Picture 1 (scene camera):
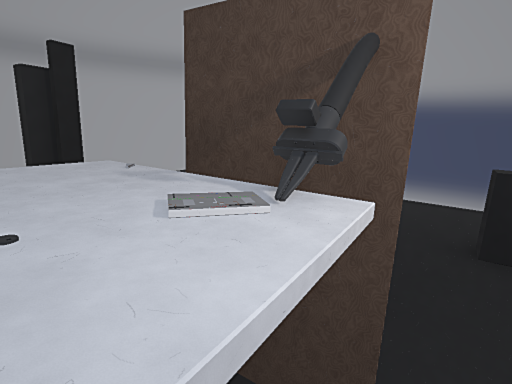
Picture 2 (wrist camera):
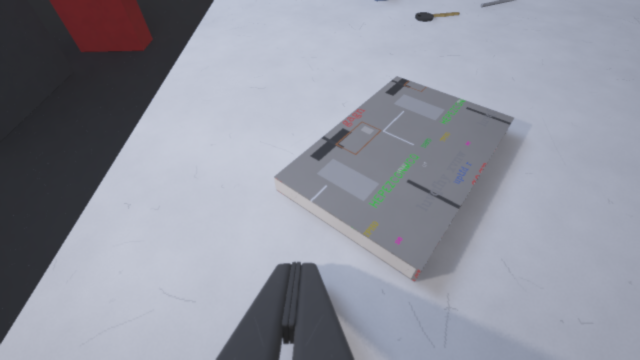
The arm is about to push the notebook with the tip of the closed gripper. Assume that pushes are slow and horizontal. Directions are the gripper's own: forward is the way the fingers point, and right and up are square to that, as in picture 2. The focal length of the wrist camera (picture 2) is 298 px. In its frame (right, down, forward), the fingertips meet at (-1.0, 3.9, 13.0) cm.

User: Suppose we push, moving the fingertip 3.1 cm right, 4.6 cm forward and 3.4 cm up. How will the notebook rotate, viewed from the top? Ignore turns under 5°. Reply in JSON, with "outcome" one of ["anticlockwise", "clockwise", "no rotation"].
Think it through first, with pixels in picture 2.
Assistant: The push goes from (296, 269) to (354, 171).
In picture 2, it goes mostly up.
The center of mass is at (403, 151).
The push's line passes left of the center of mass.
Pushing up, left of the center of mass, turns it clockwise.
Answer: {"outcome": "clockwise"}

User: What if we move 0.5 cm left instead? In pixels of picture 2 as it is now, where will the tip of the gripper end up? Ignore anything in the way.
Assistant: (284, 269)

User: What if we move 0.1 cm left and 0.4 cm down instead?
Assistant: (293, 276)
